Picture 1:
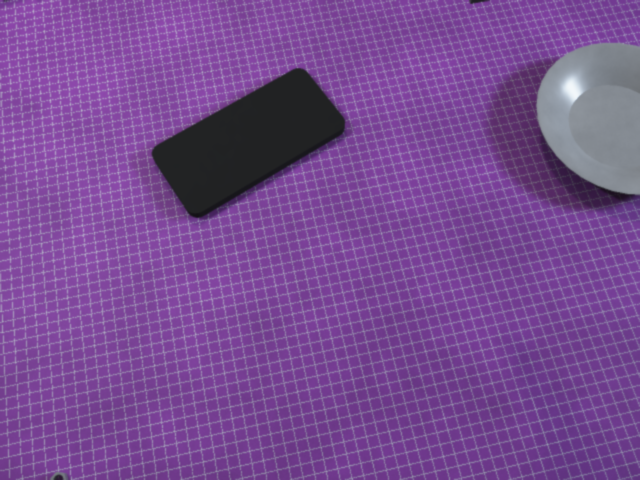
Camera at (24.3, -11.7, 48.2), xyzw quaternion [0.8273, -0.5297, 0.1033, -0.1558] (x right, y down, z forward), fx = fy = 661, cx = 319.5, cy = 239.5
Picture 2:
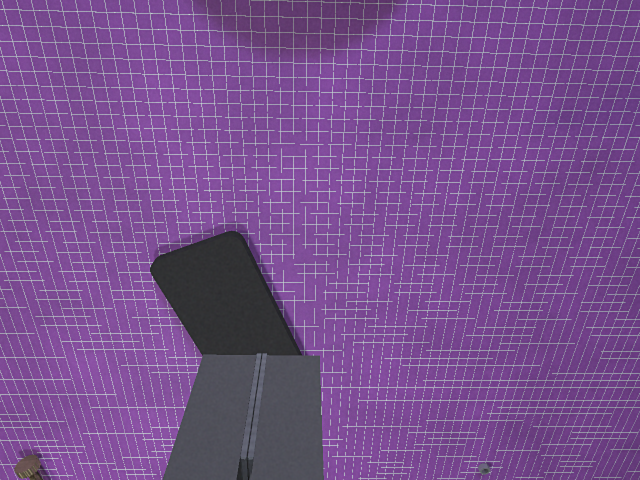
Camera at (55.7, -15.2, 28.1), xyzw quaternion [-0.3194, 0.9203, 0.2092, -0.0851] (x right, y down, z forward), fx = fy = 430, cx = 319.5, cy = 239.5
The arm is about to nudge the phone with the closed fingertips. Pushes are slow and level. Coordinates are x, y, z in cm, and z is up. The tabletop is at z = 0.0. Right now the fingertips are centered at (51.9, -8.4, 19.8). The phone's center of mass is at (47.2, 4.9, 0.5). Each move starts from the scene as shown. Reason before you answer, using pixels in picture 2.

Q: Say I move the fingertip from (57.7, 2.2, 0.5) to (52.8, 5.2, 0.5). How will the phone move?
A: Center of mass: (236, 325)
Path: (131, 226) to (172, 291)
Looking along the push, its line passes 3.2 cm right of the center of mass.
Pushing on the right turns it counterclockwise.
Answer: It slides, and turns counterclockwise by about 5° (seen from above).

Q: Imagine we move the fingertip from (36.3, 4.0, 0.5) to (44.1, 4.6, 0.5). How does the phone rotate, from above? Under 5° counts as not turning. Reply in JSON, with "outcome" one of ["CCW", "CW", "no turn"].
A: Center of mass: (236, 325)
Path: (349, 382) to (271, 343)
The line of the push goes through the center of mass.
The fingertip meets that side 54° from head-on, so it slides along it, and the force ends up left of the center of mass.
That turns it clockwise.
Answer: {"outcome": "CW"}

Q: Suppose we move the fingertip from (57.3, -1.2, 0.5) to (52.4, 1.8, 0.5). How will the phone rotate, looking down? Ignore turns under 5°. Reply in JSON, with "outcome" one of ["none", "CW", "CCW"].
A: Center of mass: (236, 325)
Path: (161, 194) to (200, 264)
Looking along the push, its line passes 0.1 cm right of the center of mass.
That leaves almost no lever to turn it.
Answer: {"outcome": "none"}

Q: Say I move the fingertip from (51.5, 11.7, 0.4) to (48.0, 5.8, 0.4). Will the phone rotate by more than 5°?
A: Center of mass: (236, 325)
Path: (145, 353) to (222, 328)
Looking along the push, its line passes 0.1 cm left of the center of mass.
That leaves almost no lever to turn it.
Answer: No

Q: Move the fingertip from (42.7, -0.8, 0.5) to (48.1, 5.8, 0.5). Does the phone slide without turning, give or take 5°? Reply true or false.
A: Center of mass: (236, 325)
Path: (326, 308) to (220, 327)
Looking along the push, its line passes 0.1 cm right of the center of mass.
That leaves almost no lever to turn it.
Answer: true
